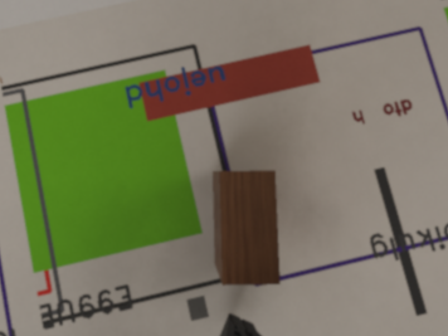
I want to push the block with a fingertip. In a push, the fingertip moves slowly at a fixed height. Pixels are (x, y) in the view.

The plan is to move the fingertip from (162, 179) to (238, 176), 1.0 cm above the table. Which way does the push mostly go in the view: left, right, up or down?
right

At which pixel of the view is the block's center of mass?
(242, 221)

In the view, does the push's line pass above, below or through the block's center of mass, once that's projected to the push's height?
Above it

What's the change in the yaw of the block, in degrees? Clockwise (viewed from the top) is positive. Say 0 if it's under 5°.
43
